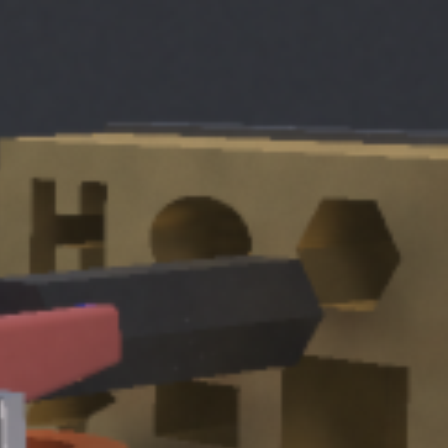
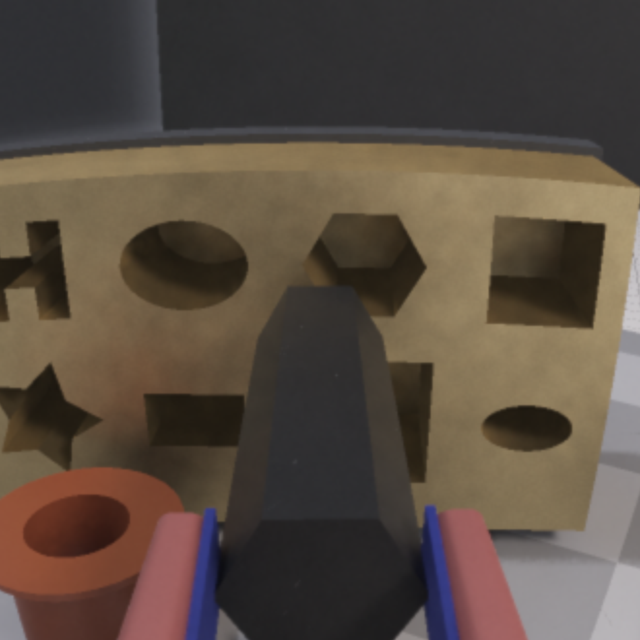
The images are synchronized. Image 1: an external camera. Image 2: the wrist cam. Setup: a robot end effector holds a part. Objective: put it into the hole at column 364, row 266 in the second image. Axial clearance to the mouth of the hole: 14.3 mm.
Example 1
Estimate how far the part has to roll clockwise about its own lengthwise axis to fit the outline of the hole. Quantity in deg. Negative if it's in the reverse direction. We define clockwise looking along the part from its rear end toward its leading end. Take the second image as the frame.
0
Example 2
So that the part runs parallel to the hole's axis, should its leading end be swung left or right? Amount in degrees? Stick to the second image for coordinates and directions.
right, 3°
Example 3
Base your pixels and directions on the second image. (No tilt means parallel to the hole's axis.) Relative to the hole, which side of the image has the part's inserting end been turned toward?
Left
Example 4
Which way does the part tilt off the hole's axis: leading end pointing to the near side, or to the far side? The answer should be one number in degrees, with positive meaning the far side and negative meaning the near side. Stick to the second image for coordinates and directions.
+1
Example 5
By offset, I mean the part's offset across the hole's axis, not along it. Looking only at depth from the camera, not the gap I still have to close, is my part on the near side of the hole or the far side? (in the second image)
It's on the far side.
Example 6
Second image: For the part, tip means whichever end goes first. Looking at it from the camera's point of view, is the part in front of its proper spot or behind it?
behind
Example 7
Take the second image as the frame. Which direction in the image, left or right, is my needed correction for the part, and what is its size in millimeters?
Right, 8.9 mm
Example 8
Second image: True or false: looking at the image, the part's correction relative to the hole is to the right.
True
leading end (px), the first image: [272, 309]
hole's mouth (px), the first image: [347, 254]
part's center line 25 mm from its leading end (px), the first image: [206, 317]
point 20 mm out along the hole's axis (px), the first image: [292, 259]
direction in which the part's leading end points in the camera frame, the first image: [0.77, -0.07, 0.63]
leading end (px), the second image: [320, 337]
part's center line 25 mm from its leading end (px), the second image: [320, 382]
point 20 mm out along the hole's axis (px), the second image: [364, 292]
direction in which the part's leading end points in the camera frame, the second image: [0.00, -0.54, 0.84]
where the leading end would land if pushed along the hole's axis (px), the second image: [323, 315]
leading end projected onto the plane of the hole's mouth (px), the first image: [311, 305]
